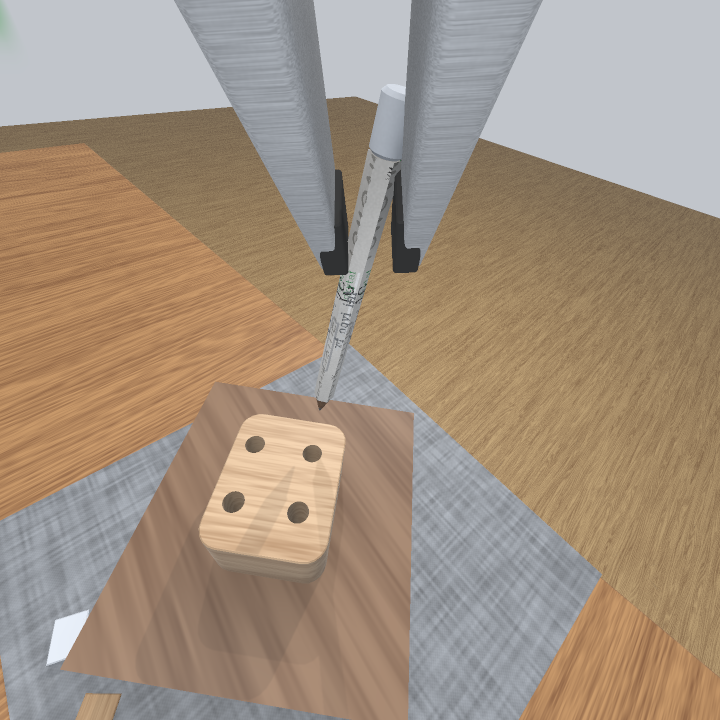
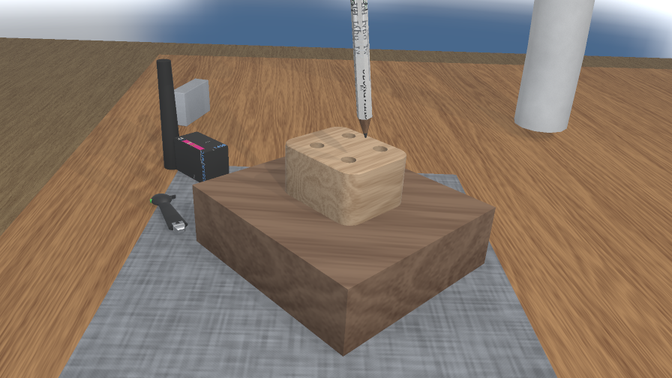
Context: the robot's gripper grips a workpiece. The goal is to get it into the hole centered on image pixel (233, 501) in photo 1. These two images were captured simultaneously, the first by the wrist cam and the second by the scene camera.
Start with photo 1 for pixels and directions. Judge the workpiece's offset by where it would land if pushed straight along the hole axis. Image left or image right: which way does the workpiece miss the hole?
Image right
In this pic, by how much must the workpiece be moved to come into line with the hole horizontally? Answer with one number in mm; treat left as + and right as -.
+48.0 mm
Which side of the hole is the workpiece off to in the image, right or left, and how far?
Right, 48.0 mm
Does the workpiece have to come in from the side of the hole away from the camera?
Yes
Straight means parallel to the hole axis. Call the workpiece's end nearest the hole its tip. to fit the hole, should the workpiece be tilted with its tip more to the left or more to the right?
right
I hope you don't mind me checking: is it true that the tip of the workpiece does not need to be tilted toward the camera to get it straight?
No
